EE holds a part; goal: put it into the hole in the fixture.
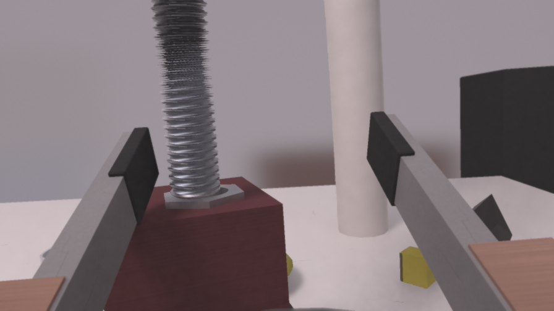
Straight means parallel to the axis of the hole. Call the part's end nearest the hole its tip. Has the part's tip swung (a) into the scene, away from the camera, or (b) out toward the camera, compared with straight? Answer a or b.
a
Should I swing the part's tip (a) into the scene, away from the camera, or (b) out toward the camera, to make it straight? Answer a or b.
b
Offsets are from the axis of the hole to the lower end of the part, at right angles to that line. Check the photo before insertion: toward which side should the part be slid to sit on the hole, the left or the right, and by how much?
The right, 3 mm
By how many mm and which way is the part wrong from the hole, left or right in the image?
3 mm left
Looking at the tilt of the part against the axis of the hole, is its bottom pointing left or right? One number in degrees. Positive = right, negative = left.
-0.2
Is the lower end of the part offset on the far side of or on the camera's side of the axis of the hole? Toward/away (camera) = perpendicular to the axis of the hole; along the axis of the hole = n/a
Camera's side
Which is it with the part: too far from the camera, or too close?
Too close to the camera, 6 mm.
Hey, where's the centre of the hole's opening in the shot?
(203, 192)
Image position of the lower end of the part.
(196, 191)
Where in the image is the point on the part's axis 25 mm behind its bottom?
(190, 128)
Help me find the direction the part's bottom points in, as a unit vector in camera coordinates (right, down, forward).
[0.04, 0.97, 0.23]
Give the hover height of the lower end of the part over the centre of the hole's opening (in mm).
2
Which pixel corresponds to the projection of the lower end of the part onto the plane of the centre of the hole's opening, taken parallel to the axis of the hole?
(196, 196)
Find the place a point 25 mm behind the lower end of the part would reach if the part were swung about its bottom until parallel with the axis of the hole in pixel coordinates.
(190, 128)
